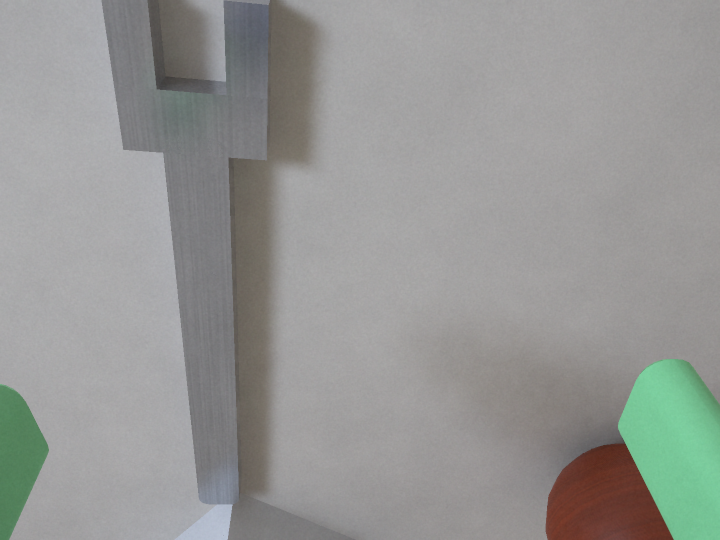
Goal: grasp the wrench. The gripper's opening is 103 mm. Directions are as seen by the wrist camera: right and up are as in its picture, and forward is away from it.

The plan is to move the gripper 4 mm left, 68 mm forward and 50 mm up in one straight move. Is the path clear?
No
